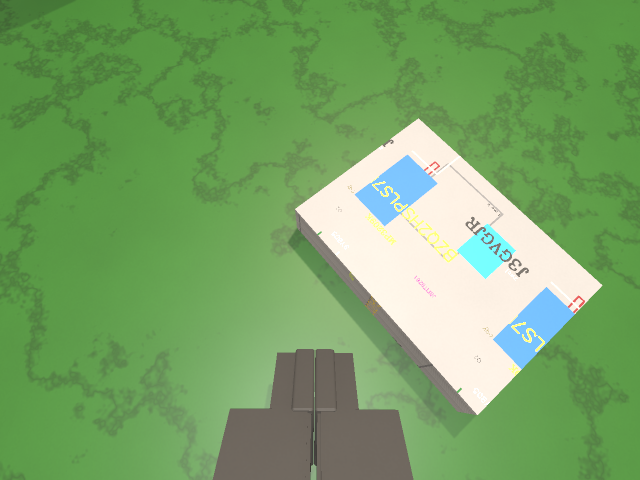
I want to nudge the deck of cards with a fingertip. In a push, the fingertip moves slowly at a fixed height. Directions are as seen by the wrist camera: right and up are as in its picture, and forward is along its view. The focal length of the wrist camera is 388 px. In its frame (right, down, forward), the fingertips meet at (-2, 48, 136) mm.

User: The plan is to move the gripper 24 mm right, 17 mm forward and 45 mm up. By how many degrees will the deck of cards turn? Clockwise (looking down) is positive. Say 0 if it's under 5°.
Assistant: 20

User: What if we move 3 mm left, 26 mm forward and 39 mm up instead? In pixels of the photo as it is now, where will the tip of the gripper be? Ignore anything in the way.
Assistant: (307, 260)

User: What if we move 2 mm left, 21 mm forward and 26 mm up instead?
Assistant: (309, 292)

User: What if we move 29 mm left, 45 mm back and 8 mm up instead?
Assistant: (188, 410)

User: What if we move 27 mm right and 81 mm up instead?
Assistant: (392, 142)

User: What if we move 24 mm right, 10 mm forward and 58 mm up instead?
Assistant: (380, 211)

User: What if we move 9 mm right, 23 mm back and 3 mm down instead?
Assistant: (345, 415)
